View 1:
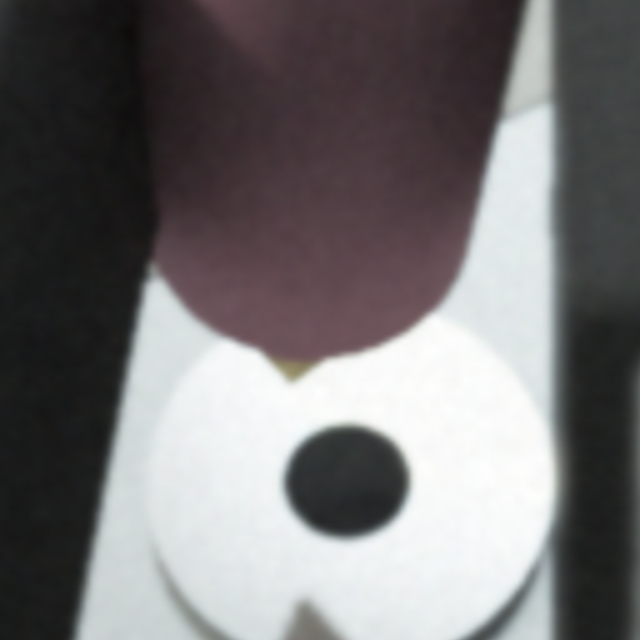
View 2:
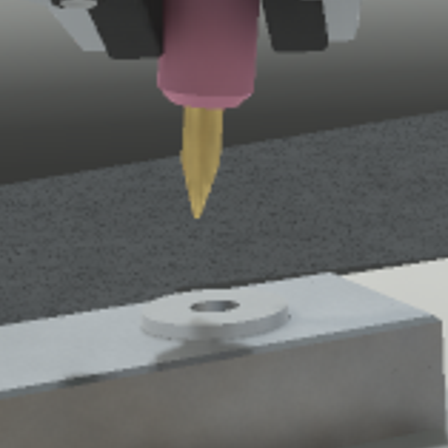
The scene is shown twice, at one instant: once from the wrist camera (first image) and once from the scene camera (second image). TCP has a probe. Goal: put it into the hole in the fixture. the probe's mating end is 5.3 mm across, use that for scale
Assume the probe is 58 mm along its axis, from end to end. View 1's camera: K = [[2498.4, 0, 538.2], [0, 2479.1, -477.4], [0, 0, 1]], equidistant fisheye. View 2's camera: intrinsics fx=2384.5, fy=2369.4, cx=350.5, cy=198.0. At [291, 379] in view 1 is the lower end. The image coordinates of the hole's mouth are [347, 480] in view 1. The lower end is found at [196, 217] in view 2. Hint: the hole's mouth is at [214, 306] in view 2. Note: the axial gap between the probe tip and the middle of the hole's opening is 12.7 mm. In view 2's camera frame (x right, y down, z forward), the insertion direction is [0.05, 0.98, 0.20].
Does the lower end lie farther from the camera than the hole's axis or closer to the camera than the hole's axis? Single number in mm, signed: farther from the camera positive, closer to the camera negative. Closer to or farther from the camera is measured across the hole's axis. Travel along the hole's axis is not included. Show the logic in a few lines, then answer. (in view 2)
View 2: lower end at [196, 217], hole at [214, 306]
View 1: lower end at [291, 379], hole at [347, 480]
Let g be the gap along the axis, d the offset away from view 2's camera, and s the offset to the right in view 2
s ≈ -1.7 mm
In view 2 it looks 12.4 mm out along the axis: 0.97 g + 0.24 d = 12.4
In view 1 it looks 5.2 mm out along the axis: 0.35 g + 0.93 d - 0.11 s = 5.2
Solving: g = 12.6 mm, d = 0.6 mm
So: 0.6

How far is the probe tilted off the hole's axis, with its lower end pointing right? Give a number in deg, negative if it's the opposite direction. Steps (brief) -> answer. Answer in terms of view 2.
Lower end at [196, 217]
20 mm back along its center line: [206, 76]
If it were straight, that would be at [188, 75]
The difference has a component of 17.9 px right
At about 7.34 px/mm, that's 17.9 / 7.34 = 2.4 mm
Its top leans asin(2.4 / 20) = 7° that way, so its lower end points left
So: -7

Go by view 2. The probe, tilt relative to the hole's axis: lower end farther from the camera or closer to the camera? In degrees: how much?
Farther, 1 degree
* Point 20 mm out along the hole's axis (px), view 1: [317, 326]
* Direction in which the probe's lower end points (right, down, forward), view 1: [-0.12, 0.66, 0.74]
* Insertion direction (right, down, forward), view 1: [0.00, 0.67, 0.74]
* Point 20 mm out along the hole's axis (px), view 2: [206, 166]
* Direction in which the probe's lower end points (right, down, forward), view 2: [-0.08, 0.97, 0.21]
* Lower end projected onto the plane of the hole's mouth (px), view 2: [202, 306]
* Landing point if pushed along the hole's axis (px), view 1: [312, 472]
